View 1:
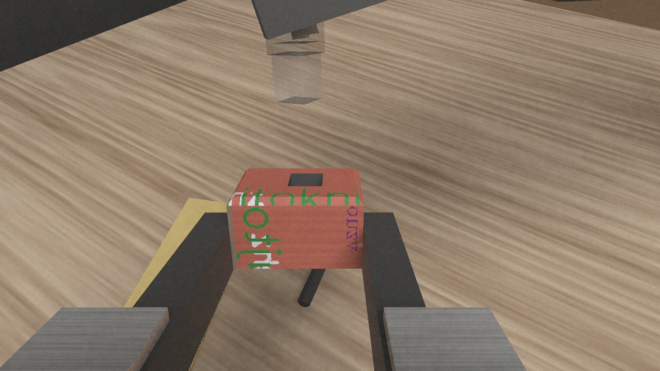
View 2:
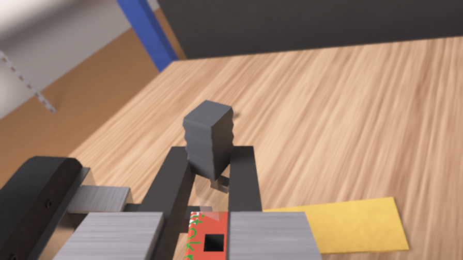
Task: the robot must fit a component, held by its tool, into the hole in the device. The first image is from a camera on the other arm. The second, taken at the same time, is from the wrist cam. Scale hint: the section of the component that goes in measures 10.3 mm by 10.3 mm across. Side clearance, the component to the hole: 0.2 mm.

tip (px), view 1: (299, 100)
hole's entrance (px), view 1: (306, 179)
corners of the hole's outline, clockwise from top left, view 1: (290, 173), (323, 173), (322, 186), (287, 186)
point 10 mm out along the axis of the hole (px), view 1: (305, 149)
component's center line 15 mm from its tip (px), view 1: (296, 47)
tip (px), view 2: (215, 210)
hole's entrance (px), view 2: (214, 242)
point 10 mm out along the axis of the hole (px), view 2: (212, 231)
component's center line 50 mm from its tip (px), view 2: (209, 125)
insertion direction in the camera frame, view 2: [0.02, 0.81, 0.59]
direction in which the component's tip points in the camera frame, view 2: [0.01, 0.82, 0.57]
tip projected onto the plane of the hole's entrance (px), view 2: (217, 239)
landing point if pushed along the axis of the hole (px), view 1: (301, 177)
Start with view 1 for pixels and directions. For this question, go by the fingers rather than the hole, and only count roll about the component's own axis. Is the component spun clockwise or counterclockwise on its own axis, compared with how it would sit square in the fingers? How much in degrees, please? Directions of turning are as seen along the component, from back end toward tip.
clockwise, 27 degrees
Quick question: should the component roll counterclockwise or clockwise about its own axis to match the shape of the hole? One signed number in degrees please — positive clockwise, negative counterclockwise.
-27
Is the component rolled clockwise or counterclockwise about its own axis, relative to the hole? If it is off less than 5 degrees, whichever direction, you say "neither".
clockwise
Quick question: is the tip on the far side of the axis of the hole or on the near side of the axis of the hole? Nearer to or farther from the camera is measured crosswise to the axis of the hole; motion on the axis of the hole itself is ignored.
far side
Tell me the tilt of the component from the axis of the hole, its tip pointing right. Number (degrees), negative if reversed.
1
